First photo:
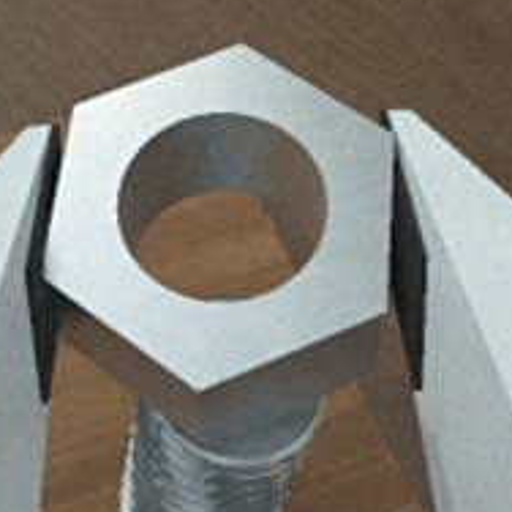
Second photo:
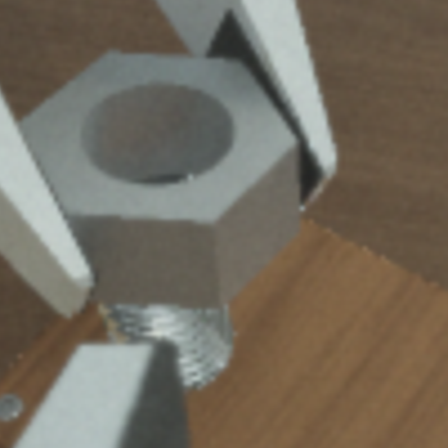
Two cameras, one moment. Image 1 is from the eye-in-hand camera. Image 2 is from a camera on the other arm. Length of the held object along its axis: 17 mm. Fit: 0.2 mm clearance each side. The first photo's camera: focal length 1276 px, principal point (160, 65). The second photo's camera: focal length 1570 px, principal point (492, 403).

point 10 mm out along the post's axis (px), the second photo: (116, 155)
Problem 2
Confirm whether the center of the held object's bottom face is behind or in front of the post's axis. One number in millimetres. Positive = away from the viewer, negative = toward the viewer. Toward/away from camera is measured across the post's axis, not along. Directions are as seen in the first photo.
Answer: +9.0
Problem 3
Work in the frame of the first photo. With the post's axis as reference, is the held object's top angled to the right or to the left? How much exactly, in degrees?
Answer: left, 7°
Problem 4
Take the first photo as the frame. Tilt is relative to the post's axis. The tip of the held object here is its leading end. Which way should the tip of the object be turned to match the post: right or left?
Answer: Left
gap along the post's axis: 3.3 mm
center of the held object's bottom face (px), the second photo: (169, 224)
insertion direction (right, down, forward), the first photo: [-0.09, 0.63, 0.77]
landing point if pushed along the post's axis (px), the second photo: (173, 237)
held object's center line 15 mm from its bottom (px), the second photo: (159, 144)
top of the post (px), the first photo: (237, 374)
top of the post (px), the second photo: (130, 198)
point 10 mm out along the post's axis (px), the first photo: (251, 330)
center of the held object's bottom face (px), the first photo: (224, 275)
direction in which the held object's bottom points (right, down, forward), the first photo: [0.06, 0.55, 0.84]
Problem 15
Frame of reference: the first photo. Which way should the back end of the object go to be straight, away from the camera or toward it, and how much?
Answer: Away from the camera, 8 degrees.
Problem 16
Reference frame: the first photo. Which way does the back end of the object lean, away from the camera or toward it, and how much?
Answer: Toward the camera, 8 degrees.
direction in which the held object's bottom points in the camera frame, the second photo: [-0.07, 0.63, 0.77]
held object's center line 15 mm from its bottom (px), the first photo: (222, 212)
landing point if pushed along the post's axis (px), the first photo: (220, 291)
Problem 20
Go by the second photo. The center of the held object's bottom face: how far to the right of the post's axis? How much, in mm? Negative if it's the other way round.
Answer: +4.3
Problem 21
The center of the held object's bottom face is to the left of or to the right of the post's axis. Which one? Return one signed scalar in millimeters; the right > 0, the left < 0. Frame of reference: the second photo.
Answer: +4.3
